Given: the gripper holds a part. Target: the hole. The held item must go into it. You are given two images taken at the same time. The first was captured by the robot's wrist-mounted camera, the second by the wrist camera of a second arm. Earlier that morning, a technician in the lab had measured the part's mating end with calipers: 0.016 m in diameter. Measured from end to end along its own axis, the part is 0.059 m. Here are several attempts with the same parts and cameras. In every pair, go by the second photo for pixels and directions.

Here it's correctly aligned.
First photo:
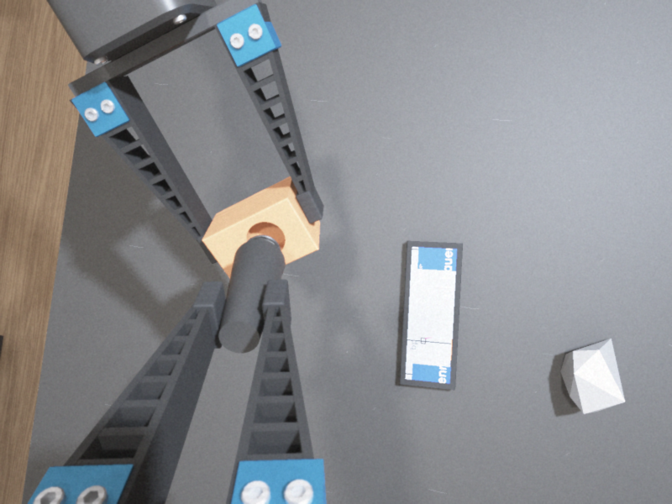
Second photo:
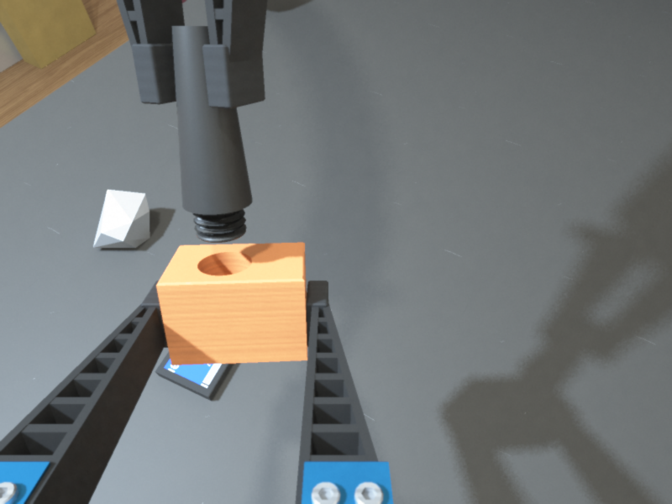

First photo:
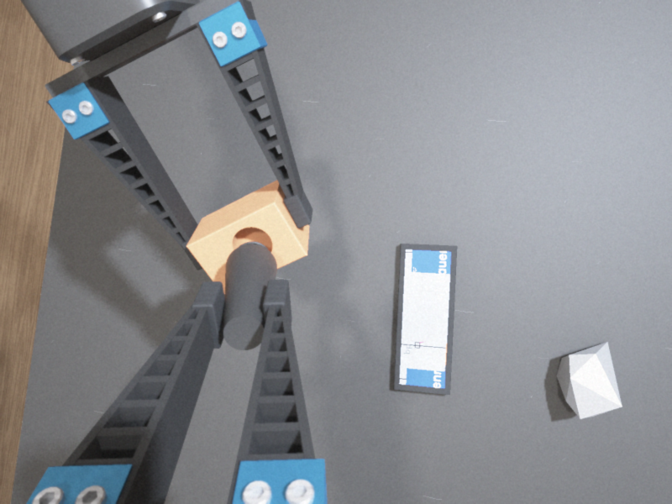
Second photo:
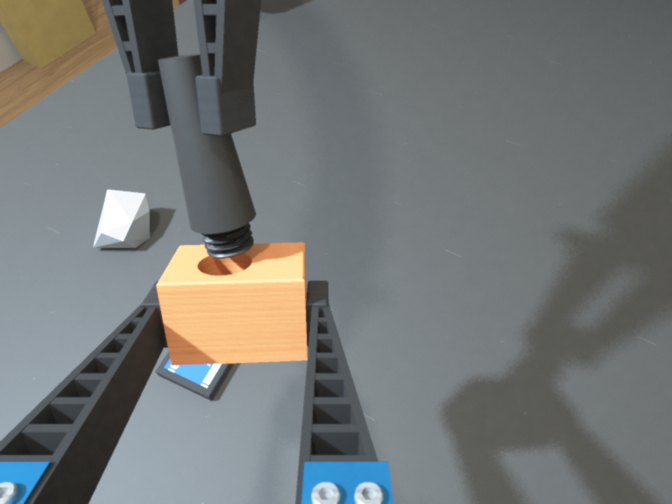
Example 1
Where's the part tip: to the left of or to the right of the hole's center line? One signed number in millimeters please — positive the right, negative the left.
2.3
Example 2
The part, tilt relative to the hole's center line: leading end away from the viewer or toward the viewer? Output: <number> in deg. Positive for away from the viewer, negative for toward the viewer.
0
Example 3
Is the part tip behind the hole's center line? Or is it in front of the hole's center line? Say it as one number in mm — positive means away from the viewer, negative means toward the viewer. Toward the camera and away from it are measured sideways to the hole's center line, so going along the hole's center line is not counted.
3.4
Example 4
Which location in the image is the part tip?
(230, 248)
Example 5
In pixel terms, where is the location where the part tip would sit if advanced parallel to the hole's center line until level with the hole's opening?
(231, 258)
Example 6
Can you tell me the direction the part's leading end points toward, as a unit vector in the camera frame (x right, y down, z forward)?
[0.12, 0.88, 0.45]

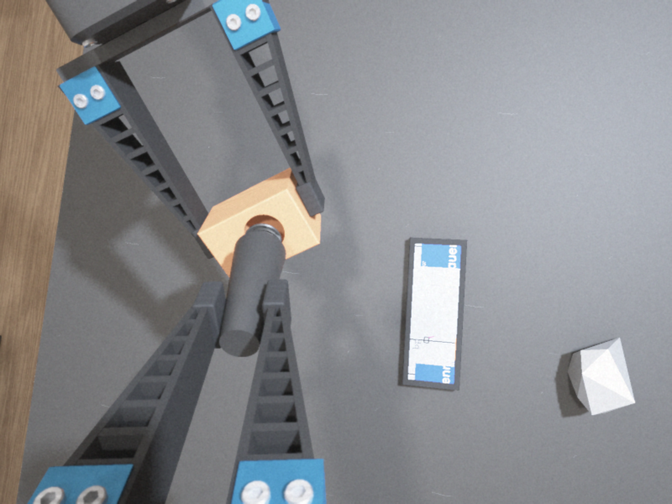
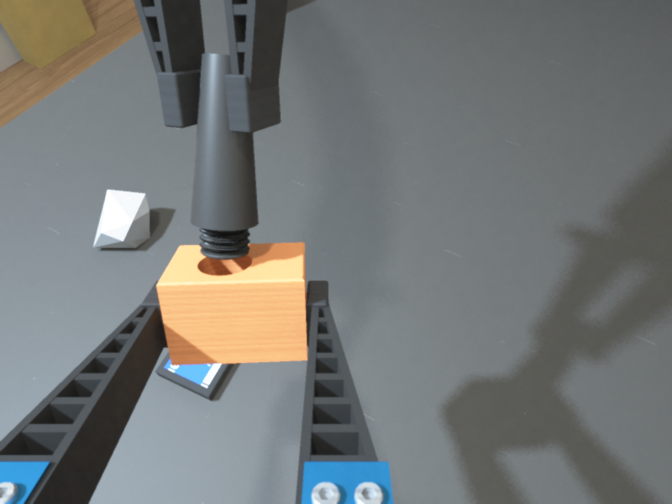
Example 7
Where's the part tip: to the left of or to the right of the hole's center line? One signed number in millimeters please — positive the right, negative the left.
0.4
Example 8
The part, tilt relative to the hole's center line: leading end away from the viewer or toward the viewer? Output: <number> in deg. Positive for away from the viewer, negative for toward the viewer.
-6
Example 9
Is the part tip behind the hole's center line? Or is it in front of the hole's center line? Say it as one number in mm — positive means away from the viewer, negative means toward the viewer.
0.5
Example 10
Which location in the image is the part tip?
(224, 252)
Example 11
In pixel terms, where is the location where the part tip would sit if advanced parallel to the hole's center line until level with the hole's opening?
(226, 262)
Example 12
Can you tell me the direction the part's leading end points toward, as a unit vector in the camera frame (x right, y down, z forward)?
[-0.08, 0.95, 0.30]
